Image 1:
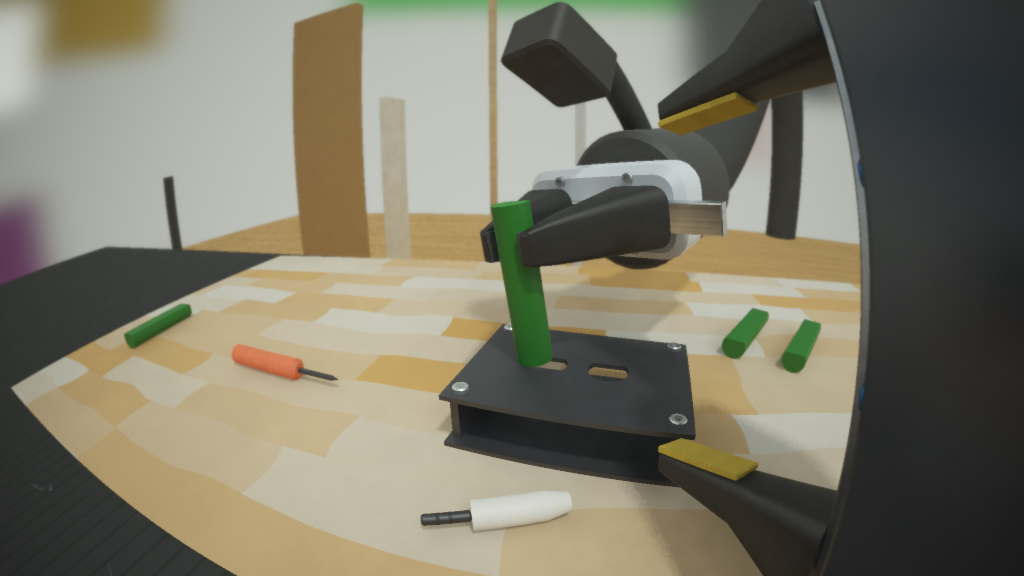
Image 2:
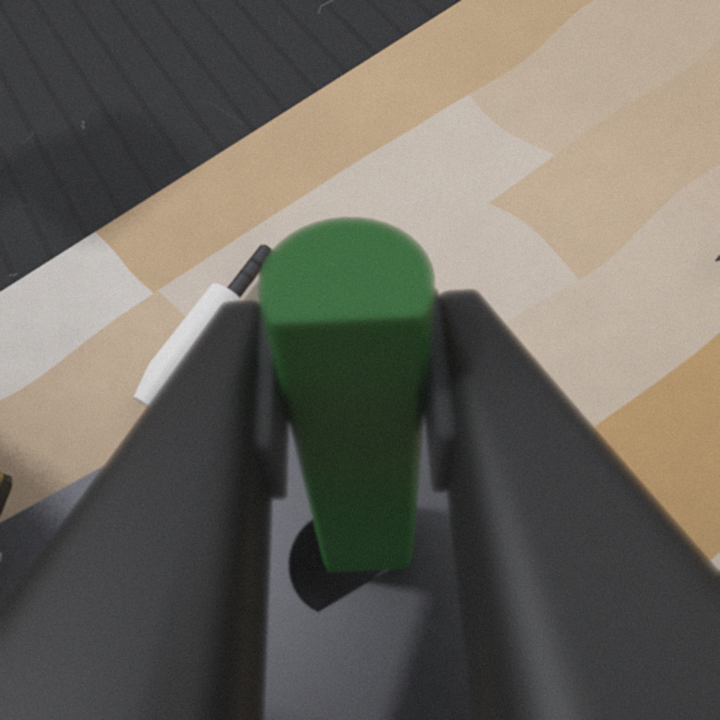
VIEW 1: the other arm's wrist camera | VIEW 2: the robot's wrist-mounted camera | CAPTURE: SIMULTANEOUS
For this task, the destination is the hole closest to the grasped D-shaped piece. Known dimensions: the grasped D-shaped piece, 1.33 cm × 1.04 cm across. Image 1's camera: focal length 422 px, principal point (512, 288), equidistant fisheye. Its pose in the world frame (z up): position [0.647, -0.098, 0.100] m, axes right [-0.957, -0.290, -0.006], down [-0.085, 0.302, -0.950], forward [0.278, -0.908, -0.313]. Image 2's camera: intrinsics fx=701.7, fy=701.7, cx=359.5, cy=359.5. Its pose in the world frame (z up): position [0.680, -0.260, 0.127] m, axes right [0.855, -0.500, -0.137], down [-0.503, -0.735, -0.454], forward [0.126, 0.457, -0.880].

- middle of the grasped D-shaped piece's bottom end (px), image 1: (535, 358)
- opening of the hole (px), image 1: (547, 362)
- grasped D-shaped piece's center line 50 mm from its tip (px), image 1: (513, 226)
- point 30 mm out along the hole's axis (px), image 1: (549, 286)
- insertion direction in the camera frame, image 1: [0.01, 0.95, 0.31]
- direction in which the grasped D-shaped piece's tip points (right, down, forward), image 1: [0.16, 0.94, 0.31]
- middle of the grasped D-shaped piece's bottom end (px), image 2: (366, 544)
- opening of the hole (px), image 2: (339, 561)
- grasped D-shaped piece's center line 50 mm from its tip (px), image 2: (351, 342)
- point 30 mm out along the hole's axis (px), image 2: (293, 504)
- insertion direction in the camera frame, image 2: [0.14, 0.45, 0.88]
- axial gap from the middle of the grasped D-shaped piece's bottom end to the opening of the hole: 1 mm
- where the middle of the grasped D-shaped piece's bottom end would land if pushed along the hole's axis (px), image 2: (367, 546)
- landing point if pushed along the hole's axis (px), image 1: (535, 360)
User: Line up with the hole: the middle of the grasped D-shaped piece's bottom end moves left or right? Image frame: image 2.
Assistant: left
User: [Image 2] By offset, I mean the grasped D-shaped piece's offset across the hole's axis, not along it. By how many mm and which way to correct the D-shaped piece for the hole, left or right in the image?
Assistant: 4 mm left
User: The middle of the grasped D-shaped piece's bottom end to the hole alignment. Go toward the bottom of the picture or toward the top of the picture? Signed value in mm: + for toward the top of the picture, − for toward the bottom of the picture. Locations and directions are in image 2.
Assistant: -2
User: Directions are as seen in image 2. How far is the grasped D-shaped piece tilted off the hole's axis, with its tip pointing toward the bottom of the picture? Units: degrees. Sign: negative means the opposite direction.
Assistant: 6.8
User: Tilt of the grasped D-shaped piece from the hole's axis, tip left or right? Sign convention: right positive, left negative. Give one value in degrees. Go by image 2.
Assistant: -5.8
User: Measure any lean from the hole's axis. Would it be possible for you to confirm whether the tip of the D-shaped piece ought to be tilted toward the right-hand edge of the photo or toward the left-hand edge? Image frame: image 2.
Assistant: It ought to be tilted toward the right-hand edge.
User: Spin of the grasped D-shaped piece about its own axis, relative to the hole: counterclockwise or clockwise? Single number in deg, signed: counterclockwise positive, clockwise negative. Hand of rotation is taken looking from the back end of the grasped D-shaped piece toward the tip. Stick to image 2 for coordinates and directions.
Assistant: -26.2
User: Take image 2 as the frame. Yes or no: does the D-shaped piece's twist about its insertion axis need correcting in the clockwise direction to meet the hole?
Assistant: No
